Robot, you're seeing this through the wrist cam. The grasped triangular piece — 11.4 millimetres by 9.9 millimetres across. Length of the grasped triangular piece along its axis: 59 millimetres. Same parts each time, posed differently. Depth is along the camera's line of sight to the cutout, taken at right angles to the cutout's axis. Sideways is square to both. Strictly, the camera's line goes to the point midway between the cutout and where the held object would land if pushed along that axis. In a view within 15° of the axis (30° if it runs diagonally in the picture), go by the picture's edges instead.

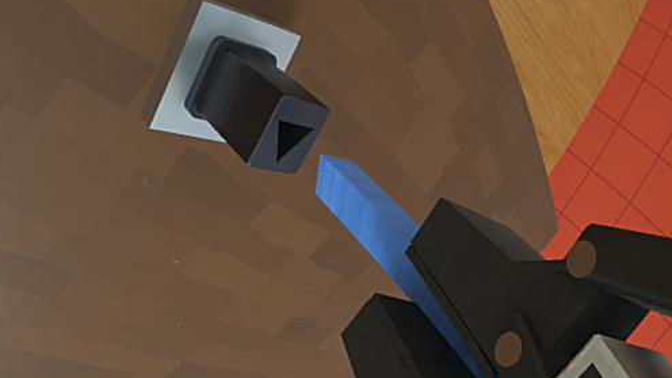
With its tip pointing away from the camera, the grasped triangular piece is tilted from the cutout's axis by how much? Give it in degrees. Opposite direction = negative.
0

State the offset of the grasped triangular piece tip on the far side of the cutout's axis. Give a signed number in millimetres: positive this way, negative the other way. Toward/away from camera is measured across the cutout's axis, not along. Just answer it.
3.4

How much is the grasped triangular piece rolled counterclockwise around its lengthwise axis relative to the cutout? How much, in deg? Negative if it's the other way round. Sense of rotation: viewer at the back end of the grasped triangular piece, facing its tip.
0

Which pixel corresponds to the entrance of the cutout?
(290, 138)

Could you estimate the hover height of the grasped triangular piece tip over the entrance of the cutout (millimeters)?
11.4

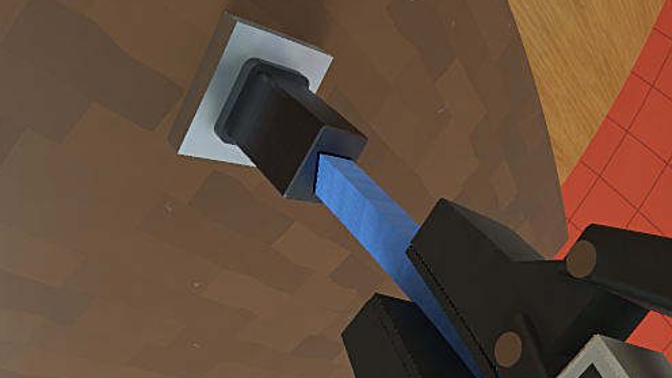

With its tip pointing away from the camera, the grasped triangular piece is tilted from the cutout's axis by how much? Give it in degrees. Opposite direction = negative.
0

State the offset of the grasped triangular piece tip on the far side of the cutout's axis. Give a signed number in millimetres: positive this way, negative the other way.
0.0

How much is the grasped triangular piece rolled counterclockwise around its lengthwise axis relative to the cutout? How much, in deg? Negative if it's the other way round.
0

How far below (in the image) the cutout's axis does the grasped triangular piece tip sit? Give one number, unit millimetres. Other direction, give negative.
0.0

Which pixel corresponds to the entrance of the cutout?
(328, 168)

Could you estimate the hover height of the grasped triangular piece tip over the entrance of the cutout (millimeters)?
0.1

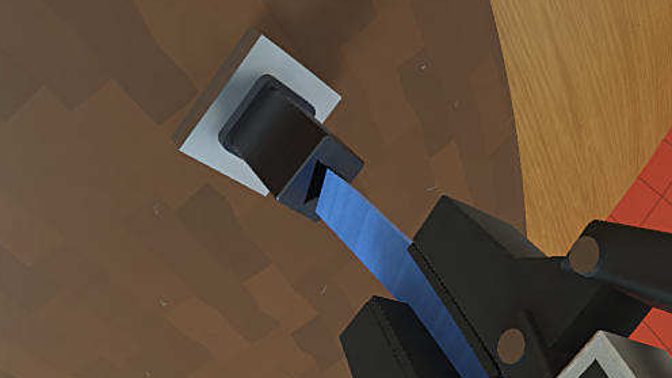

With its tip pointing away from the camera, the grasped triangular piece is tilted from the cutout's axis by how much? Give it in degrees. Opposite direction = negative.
2

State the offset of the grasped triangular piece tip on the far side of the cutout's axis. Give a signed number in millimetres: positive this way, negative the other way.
2.1

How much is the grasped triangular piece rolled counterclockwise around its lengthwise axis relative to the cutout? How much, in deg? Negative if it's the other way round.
-1

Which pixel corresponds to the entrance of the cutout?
(323, 182)

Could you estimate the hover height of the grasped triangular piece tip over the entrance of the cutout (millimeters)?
1.7

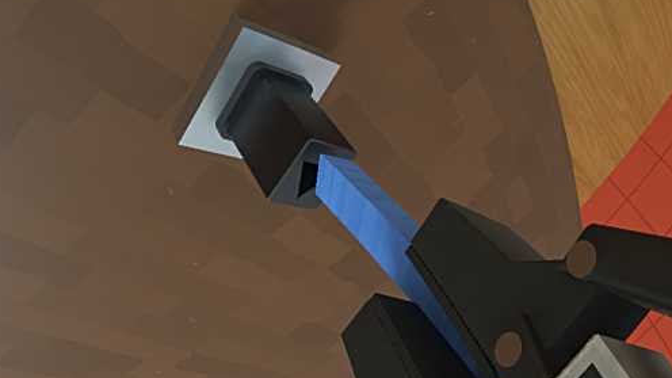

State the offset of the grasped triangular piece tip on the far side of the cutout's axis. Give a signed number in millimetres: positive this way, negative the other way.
-4.0

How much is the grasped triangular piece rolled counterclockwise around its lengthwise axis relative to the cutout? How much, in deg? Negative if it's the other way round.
0

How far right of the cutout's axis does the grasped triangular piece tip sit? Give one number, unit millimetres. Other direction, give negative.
4.0

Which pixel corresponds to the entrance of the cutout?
(313, 177)

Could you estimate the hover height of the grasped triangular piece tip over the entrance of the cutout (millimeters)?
3.4

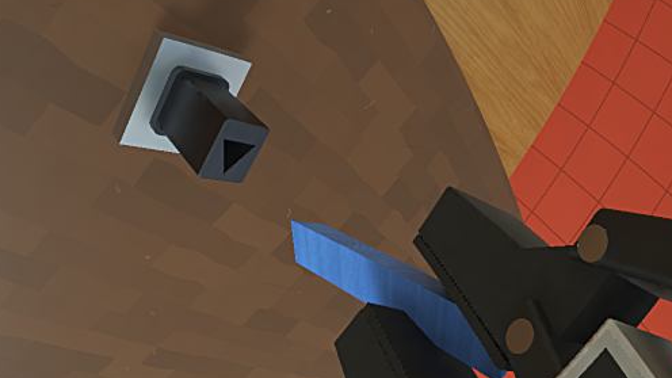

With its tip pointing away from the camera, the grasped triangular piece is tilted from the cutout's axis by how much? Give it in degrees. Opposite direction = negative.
13

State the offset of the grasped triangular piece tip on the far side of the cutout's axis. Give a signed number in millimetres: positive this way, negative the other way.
-1.8

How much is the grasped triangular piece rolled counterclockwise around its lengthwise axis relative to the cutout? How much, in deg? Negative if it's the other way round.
0

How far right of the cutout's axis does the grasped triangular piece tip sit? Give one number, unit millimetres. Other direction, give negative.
-0.9

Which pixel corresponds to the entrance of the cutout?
(235, 153)

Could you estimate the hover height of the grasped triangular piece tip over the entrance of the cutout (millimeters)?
35.5

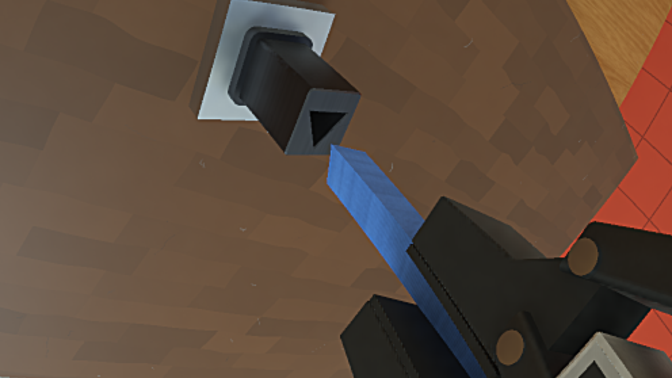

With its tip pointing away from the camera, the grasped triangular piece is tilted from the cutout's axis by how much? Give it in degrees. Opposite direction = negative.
0

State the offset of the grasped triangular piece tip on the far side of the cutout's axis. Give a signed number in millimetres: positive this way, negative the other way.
-3.7

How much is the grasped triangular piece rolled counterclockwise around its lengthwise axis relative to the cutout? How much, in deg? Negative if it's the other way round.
-10

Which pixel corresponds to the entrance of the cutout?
(324, 124)

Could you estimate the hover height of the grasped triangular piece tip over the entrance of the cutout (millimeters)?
13.8

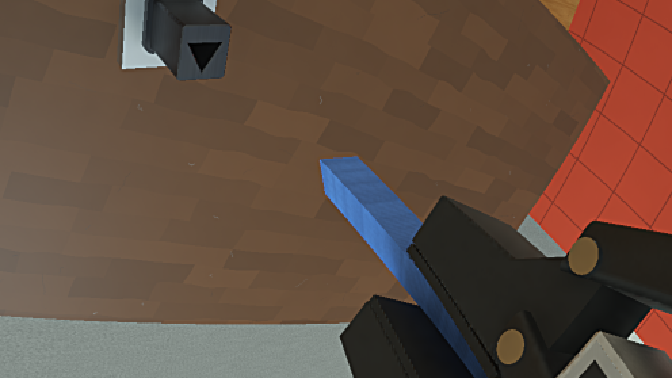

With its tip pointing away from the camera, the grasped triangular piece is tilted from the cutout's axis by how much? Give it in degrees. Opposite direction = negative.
-1

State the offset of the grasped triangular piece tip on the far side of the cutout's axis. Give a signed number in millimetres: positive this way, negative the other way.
0.2

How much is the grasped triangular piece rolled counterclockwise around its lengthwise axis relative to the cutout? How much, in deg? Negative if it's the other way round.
-4

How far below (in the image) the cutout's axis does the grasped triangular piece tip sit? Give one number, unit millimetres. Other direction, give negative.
-3.1

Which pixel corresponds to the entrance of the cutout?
(204, 53)

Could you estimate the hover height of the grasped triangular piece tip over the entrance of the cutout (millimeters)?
68.0

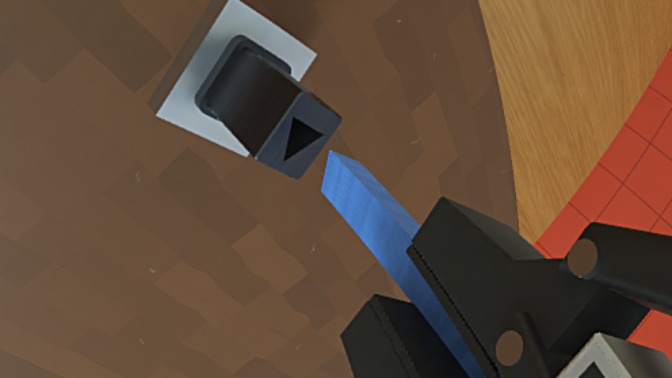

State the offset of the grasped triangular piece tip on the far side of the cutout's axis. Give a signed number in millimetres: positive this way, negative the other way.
5.1

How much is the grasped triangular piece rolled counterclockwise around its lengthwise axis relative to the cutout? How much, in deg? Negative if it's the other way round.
6

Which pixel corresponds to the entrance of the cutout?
(301, 138)

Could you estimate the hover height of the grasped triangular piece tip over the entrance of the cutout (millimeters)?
9.1
